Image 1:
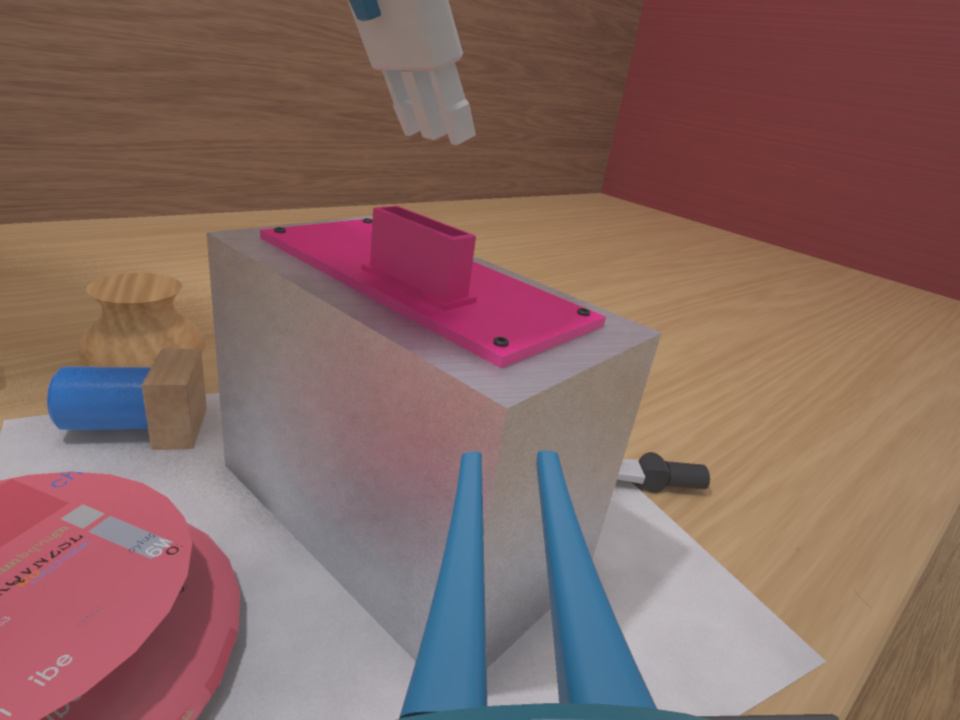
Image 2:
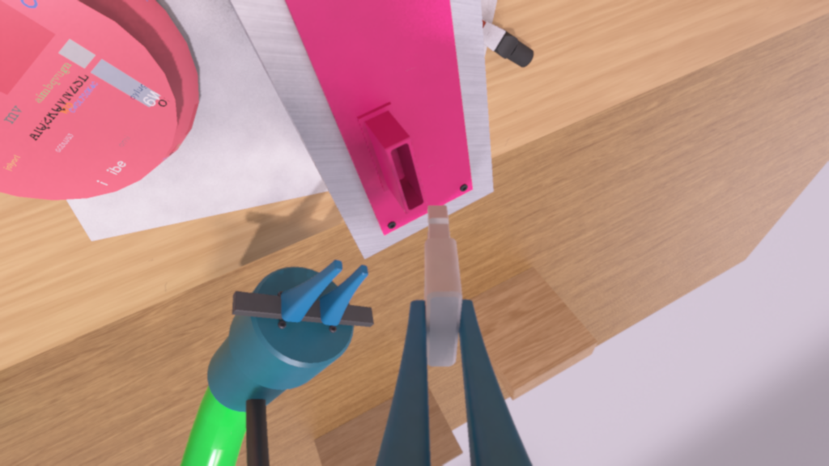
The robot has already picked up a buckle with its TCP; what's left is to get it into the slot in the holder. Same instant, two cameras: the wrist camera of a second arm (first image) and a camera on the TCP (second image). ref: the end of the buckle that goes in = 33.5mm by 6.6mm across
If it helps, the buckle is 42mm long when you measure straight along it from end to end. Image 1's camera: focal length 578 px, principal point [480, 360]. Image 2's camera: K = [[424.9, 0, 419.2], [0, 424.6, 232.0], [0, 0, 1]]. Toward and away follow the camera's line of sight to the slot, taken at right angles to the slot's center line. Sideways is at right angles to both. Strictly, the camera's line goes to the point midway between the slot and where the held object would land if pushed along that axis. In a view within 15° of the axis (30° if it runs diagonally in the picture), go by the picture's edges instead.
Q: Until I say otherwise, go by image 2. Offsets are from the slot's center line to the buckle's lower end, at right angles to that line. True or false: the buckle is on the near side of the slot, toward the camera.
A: False

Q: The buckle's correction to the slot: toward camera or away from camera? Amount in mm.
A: Toward camera, 5.4 mm.

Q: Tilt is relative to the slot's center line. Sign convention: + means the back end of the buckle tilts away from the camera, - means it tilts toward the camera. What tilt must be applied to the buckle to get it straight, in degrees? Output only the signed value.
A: +16

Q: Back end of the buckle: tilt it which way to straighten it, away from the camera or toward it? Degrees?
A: Away from the camera, 16°

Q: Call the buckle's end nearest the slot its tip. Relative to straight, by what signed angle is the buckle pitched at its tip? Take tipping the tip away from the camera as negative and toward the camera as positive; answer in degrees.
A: -16°

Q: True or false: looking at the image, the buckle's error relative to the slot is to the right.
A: False

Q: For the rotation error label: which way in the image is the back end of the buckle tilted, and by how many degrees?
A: Left, 21°

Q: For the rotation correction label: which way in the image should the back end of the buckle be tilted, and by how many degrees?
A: Right, 21°

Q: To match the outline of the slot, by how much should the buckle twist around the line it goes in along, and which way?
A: Anticlockwise, 13°.

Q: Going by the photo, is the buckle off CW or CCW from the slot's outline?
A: It's off 13° CW.
